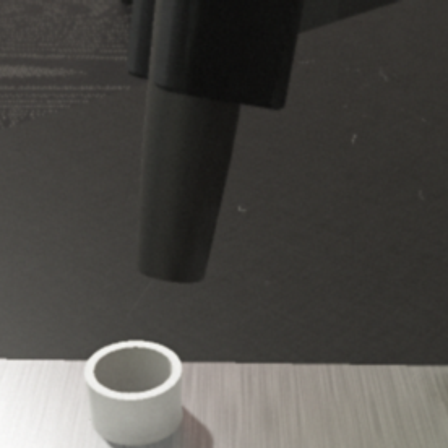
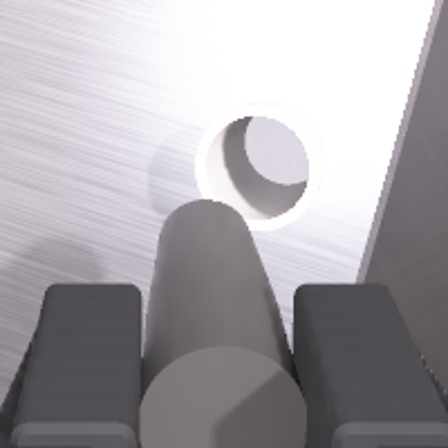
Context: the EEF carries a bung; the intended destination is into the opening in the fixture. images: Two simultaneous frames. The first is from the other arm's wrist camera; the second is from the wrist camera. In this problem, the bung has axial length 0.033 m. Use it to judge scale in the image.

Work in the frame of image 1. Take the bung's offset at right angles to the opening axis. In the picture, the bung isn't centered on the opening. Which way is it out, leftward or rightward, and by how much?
Rightward, 6 mm

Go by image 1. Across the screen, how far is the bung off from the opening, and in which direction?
6 mm to the right

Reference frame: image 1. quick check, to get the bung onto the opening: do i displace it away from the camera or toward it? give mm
away from the camera, 2 mm

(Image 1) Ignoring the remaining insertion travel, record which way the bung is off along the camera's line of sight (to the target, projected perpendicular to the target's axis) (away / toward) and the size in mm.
Toward, 2 mm

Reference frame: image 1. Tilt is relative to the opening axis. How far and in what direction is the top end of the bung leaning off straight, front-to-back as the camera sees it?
15° away from the camera

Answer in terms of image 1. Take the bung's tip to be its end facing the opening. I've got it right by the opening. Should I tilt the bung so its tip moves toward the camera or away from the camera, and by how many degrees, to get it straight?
Tip away from the camera, 15°

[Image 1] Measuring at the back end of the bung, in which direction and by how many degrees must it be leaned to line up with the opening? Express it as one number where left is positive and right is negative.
+10°
